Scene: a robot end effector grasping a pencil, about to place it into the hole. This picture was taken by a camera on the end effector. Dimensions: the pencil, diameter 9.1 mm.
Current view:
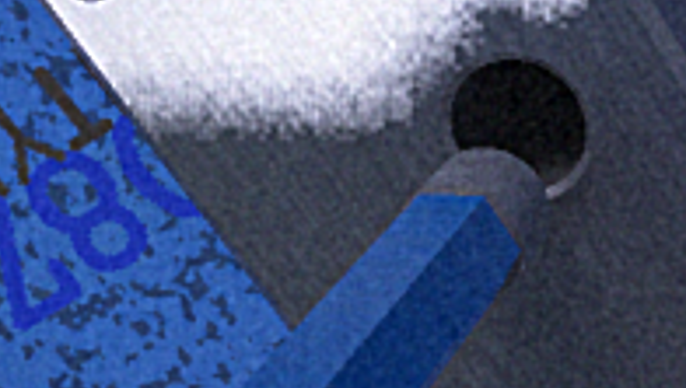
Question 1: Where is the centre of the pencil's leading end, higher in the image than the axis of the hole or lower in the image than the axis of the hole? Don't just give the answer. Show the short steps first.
Leading end at (493, 202), hole at (516, 128)
Gap along the axis ≈ 2.9 mm
Pushed straight in, it lands at (503, 190)
Its miss has a component of 62.6 px toward the bottom of the picture
Scale that way ≈ 12.83 px/mm
Offset = 62.6 / 12.83 = 4.9 mm
Final answer: lower

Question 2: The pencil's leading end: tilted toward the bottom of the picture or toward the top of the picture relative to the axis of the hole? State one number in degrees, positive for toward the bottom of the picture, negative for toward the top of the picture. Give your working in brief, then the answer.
Leading end at (493, 202)
30 mm back along its center line: (375, 348)
If it were straight, that would be at (376, 349)
The difference has a component of 1.2 px toward the top of the picture
At about 14.89 px/mm, that's 1.2 / 14.89 = 0.1 mm
Its tail end leans asin(0.1 / 30) = 0° that way
Final answer: 0
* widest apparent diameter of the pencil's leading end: 98 px
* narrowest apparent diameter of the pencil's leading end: 85 px
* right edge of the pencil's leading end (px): (540, 202)
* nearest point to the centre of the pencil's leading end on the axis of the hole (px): (507, 139)
